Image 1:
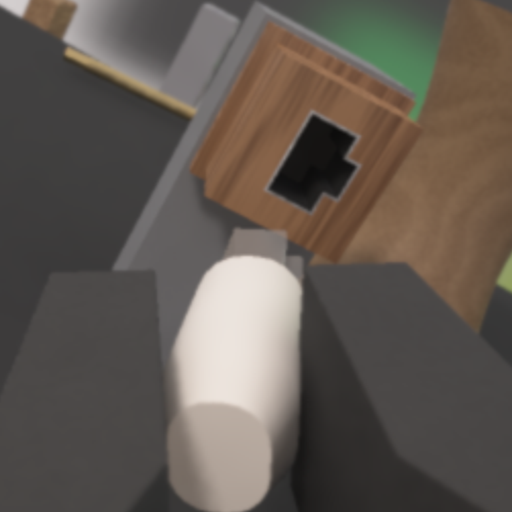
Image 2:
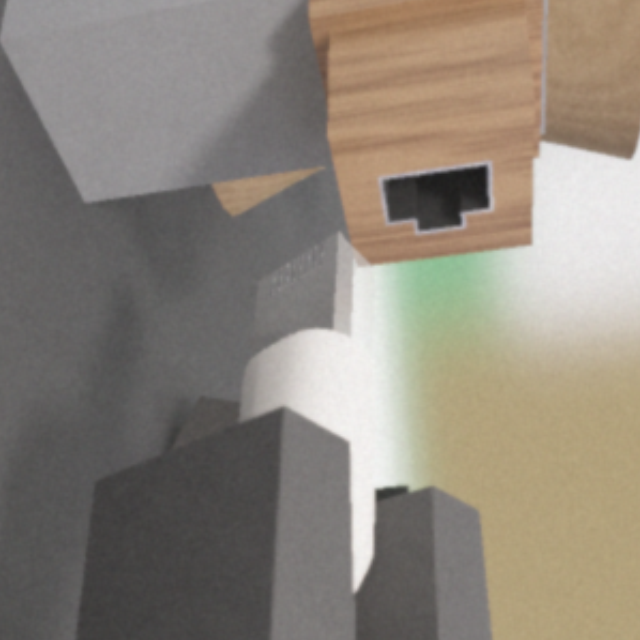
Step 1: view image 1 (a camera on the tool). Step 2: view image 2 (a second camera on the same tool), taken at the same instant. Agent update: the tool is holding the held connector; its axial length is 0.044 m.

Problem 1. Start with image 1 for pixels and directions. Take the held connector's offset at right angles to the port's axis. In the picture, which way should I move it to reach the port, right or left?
right
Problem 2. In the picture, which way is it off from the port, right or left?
left
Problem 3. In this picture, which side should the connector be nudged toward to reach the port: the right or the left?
It should be nudged toward the right.
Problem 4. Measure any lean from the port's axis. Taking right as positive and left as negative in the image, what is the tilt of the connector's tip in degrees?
6°
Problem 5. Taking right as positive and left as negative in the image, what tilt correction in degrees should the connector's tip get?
-6°
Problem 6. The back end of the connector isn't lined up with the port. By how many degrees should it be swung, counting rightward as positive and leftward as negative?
+6°
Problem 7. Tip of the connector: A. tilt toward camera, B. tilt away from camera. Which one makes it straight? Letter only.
A
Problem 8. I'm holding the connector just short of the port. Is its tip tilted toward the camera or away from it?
Away from the camera.
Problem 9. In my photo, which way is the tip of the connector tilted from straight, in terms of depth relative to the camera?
Away from the camera
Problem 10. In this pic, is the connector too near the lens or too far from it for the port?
Too far
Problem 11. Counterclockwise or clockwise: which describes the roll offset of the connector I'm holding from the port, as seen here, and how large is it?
Counterclockwise, 28°.
